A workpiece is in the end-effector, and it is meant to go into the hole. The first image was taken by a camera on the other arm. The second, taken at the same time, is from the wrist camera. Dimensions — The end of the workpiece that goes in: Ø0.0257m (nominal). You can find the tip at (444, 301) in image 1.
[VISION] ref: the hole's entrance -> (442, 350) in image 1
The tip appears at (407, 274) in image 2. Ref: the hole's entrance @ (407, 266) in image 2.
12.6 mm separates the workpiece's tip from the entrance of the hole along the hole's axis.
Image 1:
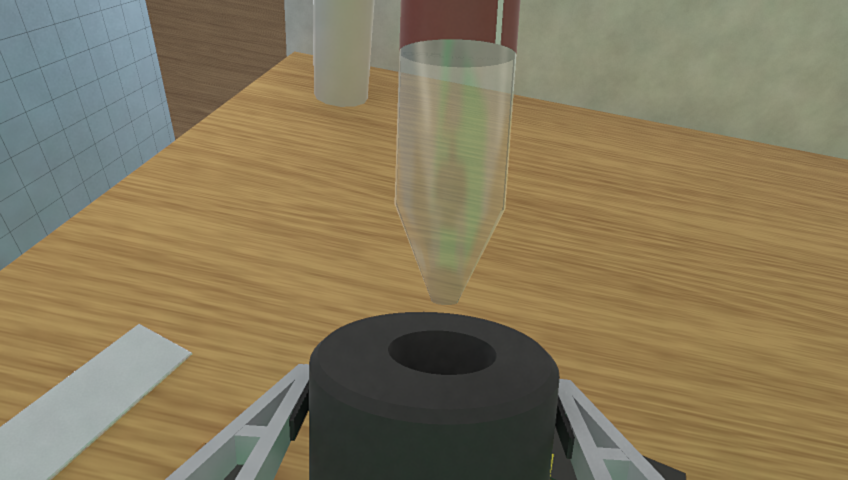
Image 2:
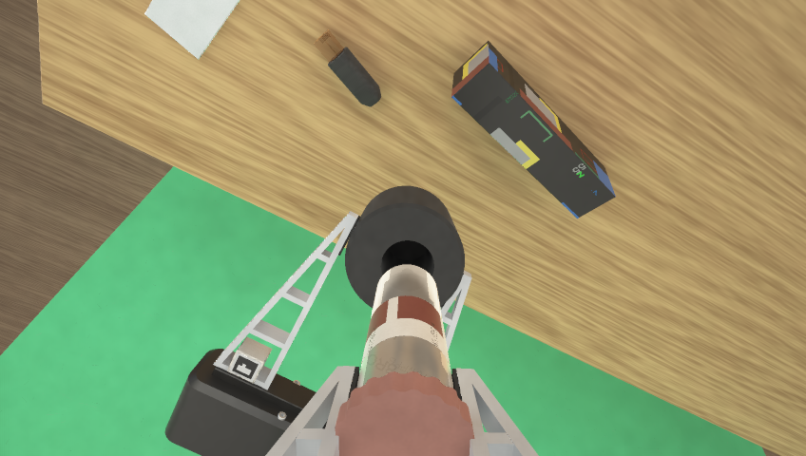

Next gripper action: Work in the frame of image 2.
It's lined up and straight, so push it straight in.
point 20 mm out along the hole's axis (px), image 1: (446, 271)
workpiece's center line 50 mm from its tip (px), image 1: (455, 86)
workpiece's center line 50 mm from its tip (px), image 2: (406, 322)
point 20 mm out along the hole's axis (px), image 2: (407, 280)
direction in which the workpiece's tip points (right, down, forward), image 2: [0.02, -0.23, 0.97]
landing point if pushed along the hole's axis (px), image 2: (407, 266)
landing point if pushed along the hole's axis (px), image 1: (442, 350)
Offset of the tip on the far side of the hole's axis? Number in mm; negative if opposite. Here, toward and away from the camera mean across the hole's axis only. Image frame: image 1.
0
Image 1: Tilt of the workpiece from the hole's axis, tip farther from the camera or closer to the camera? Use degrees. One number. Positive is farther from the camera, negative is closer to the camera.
0.0
